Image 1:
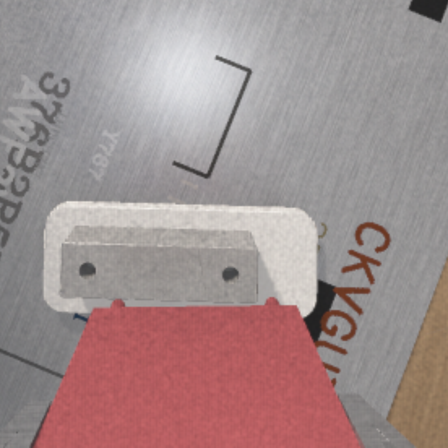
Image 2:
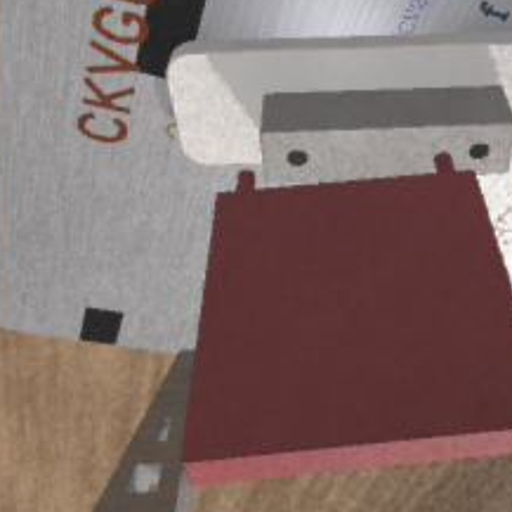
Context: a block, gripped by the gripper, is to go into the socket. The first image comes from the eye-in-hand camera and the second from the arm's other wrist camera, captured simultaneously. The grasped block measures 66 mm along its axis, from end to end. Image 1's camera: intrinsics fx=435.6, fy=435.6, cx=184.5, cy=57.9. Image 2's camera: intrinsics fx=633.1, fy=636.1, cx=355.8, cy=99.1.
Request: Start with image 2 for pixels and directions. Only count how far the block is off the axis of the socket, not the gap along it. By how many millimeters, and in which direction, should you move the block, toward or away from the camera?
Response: 6.2 mm away from the camera
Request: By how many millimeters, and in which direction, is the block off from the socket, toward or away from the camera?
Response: 6.2 mm toward the camera
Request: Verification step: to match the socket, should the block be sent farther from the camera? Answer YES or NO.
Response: YES
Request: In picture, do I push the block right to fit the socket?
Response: Yes
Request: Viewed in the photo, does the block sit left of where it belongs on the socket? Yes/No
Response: Yes
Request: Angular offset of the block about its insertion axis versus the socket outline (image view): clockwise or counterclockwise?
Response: counterclockwise
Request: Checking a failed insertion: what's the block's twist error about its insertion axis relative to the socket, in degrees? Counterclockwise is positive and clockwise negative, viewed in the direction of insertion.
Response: 3°
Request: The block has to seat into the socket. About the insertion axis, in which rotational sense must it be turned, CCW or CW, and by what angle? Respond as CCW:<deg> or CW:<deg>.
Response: CW:3
